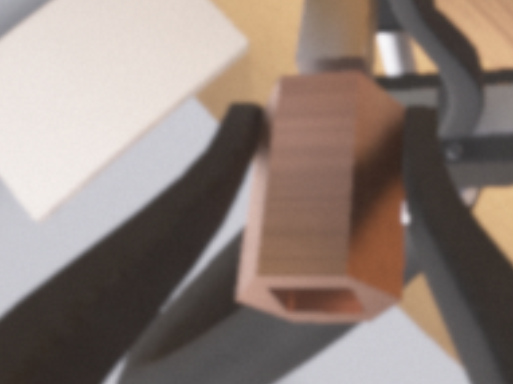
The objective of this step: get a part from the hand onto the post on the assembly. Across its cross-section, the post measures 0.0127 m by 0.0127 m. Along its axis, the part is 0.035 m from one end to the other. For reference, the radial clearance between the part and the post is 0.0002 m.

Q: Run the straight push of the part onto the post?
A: Yes. It's lined up and straight, so slide it straight on.
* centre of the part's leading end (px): (332, 109)
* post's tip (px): (335, 78)
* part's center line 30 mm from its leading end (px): (319, 269)
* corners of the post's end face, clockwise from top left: (293, 59), (364, 55), (374, 96), (309, 99)
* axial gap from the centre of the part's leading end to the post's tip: 6.7 mm
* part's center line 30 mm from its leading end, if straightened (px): (319, 269)
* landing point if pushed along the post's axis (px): (335, 79)
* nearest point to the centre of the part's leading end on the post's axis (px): (332, 109)
